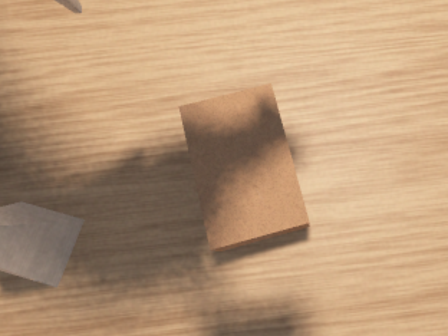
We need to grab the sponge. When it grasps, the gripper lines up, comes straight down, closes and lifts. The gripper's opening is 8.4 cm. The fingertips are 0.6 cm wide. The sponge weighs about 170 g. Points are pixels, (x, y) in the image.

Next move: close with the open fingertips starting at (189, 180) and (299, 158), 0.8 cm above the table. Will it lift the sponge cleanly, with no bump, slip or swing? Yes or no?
Yes
